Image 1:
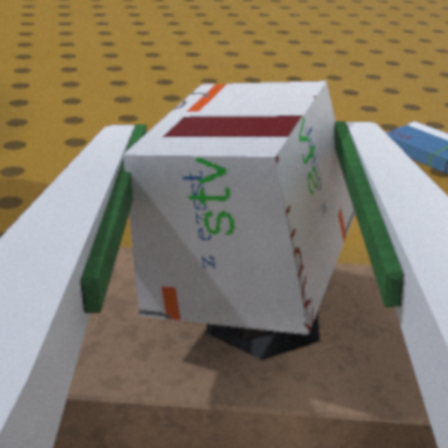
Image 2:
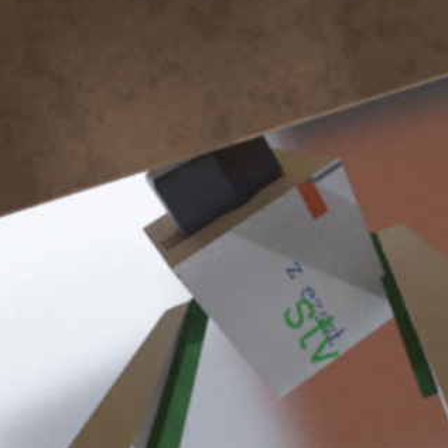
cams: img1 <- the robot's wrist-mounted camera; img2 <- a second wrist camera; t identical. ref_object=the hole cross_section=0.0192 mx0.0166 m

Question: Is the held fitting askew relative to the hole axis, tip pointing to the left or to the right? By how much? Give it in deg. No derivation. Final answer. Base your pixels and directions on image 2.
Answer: Left, 12°
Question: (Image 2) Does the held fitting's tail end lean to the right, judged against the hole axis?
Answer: Yes
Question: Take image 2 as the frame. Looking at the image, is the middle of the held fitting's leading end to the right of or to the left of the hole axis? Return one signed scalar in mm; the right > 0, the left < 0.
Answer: +0.1
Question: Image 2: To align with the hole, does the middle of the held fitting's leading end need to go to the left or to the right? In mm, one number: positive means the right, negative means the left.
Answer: -0.1
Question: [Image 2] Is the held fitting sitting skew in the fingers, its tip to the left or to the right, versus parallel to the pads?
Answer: Left
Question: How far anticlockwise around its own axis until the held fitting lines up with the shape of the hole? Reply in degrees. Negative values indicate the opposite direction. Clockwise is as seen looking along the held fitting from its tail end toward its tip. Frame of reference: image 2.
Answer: +17
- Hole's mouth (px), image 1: (263, 316)
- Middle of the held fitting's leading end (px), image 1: (264, 304)
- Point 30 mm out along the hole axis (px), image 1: (278, 142)
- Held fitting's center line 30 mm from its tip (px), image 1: (234, 128)
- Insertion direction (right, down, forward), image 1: [-0.07, 0.92, 0.39]
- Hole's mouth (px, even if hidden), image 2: (189, 132)
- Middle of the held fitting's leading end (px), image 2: (195, 147)
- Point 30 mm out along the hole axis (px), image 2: (258, 321)
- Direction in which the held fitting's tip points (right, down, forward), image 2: [-0.48, -0.80, -0.36]
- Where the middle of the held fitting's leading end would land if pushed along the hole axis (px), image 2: (190, 131)
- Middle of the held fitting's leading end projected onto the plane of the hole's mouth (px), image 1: (263, 315)
